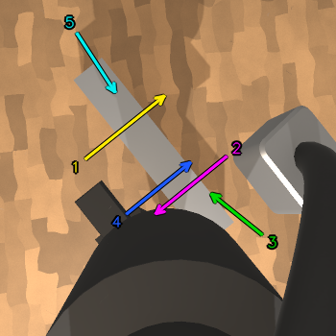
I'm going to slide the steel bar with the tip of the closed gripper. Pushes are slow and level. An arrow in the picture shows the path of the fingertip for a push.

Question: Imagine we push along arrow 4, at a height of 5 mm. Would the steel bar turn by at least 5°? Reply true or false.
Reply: true
